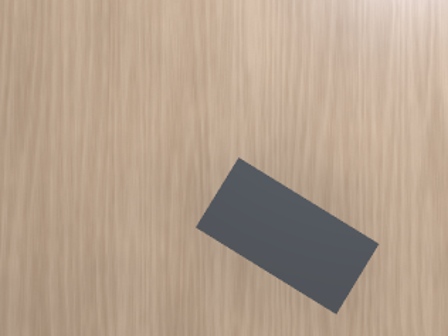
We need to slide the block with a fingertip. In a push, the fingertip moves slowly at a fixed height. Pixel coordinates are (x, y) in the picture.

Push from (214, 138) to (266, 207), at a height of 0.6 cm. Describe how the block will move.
It slides along with almost no turn.

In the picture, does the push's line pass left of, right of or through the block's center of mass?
Through it

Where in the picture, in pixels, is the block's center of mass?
(284, 233)

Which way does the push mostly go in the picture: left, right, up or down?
down
